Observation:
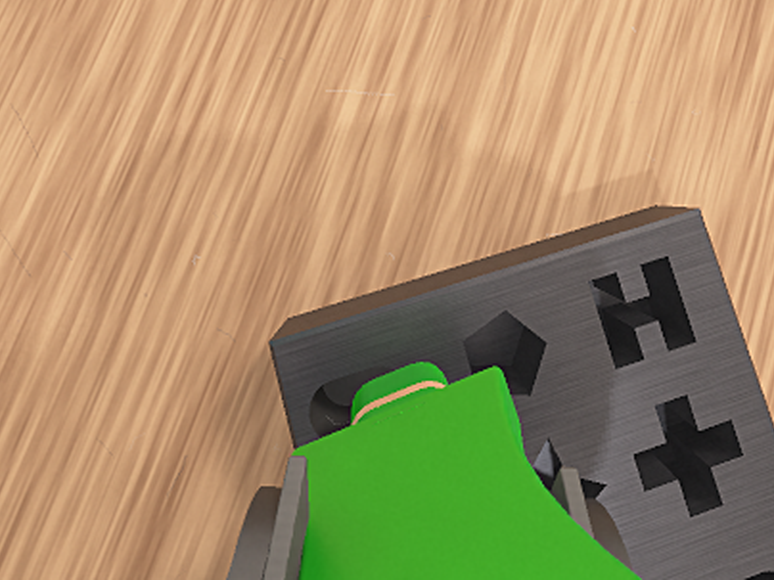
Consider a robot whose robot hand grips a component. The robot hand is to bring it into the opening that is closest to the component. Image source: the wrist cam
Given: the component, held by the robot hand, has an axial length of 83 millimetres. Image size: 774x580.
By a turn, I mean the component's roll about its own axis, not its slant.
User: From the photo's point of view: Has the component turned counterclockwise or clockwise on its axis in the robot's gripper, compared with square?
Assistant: counterclockwise
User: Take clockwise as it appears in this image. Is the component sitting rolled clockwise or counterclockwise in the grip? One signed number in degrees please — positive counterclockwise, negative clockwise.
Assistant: 23
